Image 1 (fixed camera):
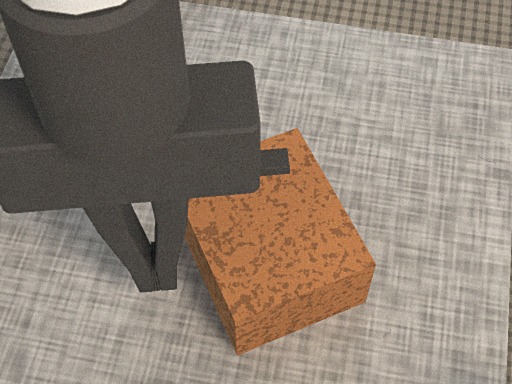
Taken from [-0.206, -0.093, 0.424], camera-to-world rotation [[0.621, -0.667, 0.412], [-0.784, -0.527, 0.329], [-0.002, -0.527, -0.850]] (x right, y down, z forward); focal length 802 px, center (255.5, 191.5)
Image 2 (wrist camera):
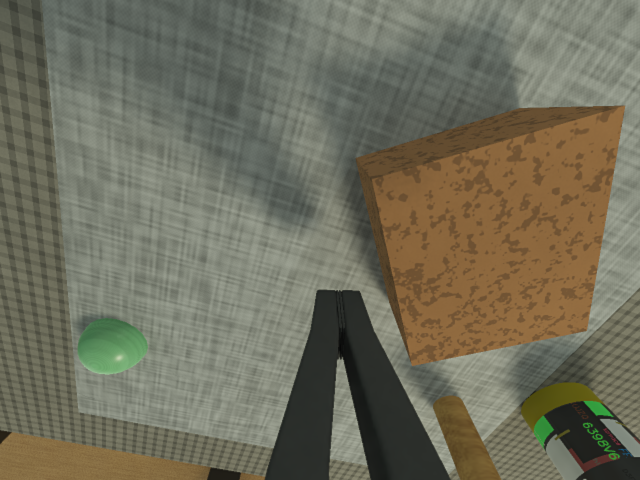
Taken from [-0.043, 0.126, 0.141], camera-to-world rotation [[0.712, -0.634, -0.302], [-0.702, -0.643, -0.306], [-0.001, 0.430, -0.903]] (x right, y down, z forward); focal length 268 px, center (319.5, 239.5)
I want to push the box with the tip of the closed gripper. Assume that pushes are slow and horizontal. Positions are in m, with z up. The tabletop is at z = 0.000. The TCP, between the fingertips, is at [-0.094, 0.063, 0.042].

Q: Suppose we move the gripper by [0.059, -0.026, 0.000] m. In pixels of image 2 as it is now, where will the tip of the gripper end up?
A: [481, 261]

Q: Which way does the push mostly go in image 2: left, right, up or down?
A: right

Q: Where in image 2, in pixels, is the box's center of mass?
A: [464, 239]

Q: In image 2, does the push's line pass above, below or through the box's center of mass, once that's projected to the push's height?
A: Through it

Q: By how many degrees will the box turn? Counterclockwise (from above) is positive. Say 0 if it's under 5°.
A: 0

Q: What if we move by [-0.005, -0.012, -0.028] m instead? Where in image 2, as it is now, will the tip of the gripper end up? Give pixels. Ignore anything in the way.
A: [342, 289]

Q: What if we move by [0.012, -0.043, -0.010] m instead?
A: [408, 327]

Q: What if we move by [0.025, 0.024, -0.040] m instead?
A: [336, 205]

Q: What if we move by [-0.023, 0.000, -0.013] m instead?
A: [304, 313]

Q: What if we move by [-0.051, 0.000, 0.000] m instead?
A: [265, 360]

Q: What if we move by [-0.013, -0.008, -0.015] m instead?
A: [329, 309]
